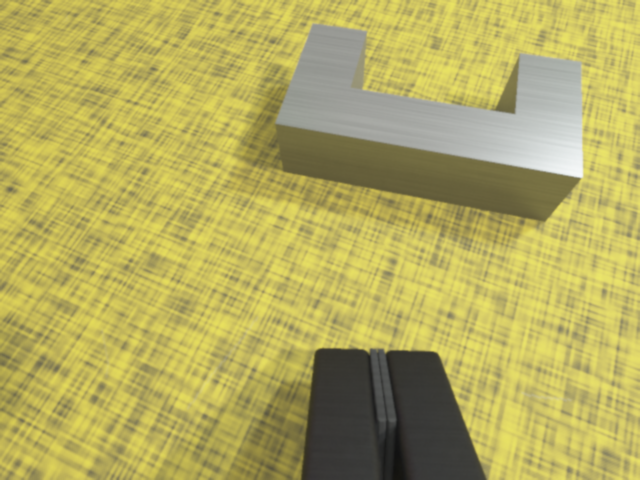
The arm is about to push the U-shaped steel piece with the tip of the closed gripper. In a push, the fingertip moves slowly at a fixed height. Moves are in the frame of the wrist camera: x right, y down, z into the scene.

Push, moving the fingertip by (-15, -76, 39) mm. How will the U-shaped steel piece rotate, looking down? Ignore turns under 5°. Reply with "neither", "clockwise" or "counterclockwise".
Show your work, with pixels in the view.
The push goes from (375, 377) to (316, 120).
In the view, it goes mostly up.
The center of mass is at (423, 130). Projected to the push's height, it's at (421, 139).
The push's line passes left of the center of mass.
Pushing up, left of the center of mass, turns it clockwise.
Answer: clockwise
